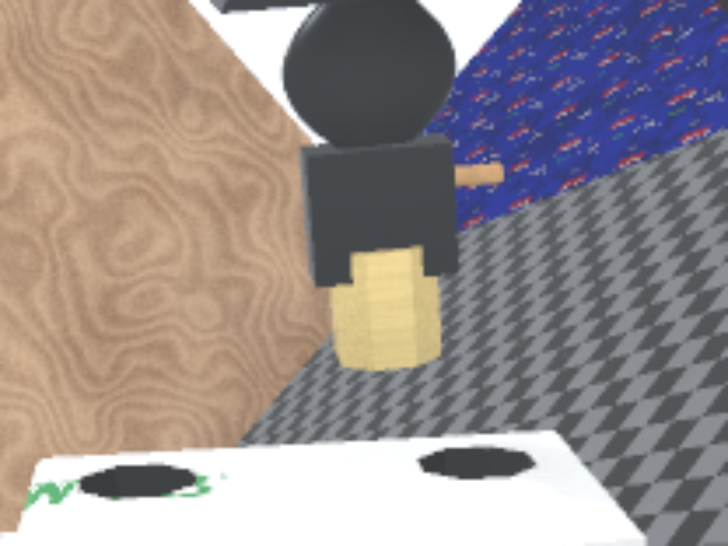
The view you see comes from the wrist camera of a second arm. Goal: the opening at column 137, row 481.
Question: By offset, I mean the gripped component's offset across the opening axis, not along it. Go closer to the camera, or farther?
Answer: Closer.
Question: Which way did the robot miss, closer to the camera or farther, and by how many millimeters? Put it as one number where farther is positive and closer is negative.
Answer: +12 mm
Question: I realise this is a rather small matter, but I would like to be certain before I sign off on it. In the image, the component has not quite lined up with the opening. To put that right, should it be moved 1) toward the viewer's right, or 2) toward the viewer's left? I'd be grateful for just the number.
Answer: 2
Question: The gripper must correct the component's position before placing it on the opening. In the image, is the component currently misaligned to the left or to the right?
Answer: To the right
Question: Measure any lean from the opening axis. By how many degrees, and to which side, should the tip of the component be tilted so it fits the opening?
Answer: 3° to the left
